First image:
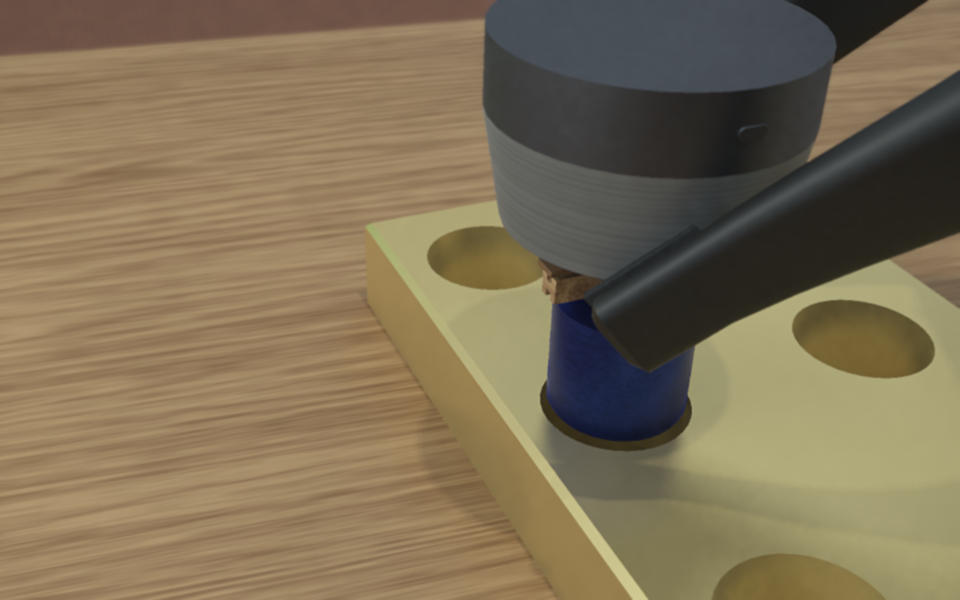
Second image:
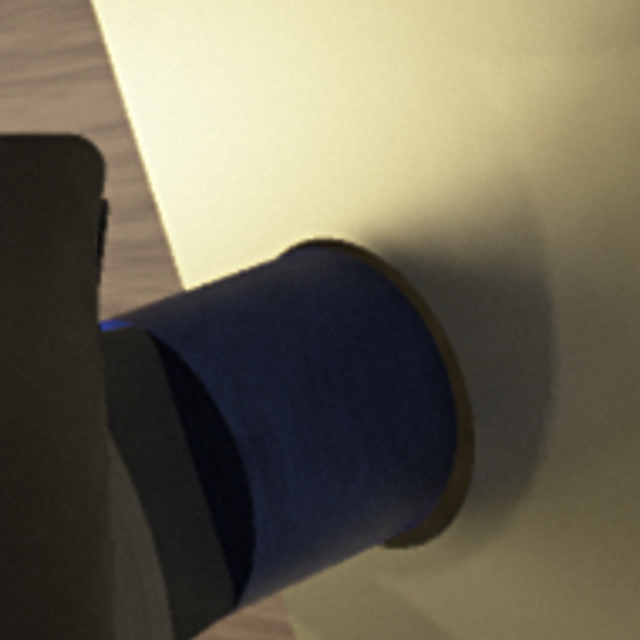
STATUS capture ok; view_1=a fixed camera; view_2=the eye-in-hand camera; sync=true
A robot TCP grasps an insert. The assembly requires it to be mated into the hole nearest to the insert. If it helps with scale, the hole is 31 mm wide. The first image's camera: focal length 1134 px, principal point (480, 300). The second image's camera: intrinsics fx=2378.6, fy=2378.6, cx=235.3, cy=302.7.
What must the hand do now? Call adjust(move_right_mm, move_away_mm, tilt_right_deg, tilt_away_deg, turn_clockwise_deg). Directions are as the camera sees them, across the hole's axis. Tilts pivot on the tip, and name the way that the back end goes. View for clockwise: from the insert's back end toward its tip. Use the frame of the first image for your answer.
adjust(0.1, -0.7, 0, 0, 0)

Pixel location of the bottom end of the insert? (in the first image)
(615, 399)

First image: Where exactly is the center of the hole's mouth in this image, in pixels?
(615, 401)

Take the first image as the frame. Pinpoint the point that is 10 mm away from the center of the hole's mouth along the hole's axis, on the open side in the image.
(620, 362)

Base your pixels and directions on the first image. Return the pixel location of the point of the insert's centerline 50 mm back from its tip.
(640, 179)

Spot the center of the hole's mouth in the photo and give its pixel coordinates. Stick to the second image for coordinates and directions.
(355, 394)

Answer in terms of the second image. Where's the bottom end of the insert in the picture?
(354, 388)

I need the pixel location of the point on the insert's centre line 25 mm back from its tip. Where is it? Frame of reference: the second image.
(149, 474)

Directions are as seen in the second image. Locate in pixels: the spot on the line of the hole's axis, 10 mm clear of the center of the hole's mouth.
(277, 428)

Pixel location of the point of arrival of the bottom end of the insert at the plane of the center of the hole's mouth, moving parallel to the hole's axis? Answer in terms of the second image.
(355, 387)

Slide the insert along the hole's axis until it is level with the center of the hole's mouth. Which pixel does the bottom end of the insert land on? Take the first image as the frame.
(615, 399)

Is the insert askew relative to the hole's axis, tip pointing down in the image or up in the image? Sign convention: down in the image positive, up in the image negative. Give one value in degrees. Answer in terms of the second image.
0.0

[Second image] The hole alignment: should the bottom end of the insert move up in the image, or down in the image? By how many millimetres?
down, 0.6 mm

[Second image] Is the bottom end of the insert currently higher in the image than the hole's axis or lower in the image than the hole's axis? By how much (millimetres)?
higher, 0.6 mm
